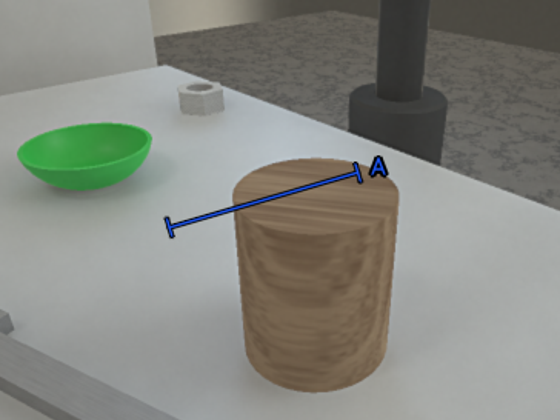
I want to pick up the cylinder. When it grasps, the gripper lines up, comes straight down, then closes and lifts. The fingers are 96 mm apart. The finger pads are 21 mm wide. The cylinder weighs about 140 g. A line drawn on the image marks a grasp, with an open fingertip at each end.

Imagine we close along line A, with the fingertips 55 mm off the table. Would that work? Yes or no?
No
